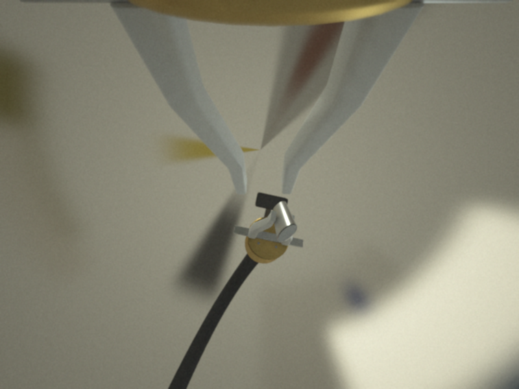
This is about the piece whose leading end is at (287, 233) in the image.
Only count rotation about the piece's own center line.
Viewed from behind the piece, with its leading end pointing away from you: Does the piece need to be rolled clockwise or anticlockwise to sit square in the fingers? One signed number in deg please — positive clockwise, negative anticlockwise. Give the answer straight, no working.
31
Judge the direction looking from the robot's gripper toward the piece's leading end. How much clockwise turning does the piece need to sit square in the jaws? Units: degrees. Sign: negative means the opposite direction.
31
